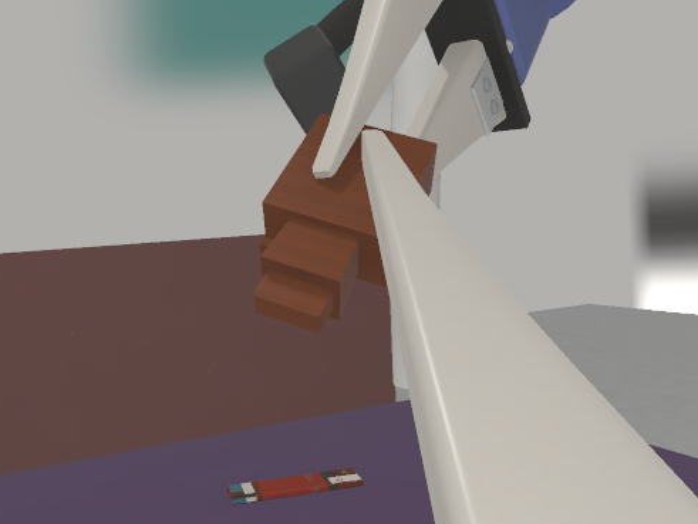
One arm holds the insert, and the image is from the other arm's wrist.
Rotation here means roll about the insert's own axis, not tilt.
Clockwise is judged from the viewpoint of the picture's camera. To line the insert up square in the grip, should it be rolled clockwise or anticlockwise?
anticlockwise
